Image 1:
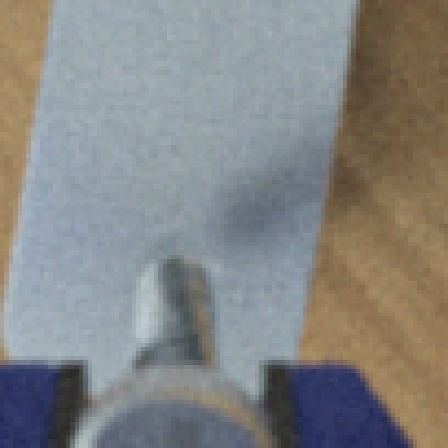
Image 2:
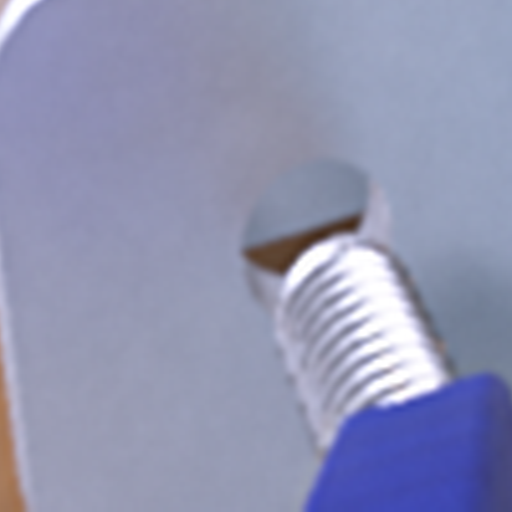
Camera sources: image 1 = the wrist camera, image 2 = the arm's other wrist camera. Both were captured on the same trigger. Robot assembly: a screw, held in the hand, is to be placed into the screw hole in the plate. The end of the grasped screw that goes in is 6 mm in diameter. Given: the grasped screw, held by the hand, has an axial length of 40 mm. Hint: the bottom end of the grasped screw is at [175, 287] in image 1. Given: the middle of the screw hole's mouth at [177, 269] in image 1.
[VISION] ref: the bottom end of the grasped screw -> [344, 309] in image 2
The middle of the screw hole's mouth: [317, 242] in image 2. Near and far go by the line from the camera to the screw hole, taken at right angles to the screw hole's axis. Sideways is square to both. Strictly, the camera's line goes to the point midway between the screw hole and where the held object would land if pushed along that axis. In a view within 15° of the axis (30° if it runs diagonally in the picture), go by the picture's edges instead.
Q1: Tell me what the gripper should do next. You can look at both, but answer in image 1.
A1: It's lined up and straight, so push it straight in.
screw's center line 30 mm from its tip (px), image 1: [174, 415]
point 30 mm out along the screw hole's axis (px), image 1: [175, 384]
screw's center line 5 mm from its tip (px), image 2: [371, 376]
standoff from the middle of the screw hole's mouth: 5.8 mm
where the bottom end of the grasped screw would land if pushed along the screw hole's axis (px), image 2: [316, 239]
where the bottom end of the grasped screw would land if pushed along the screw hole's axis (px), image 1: [176, 269]
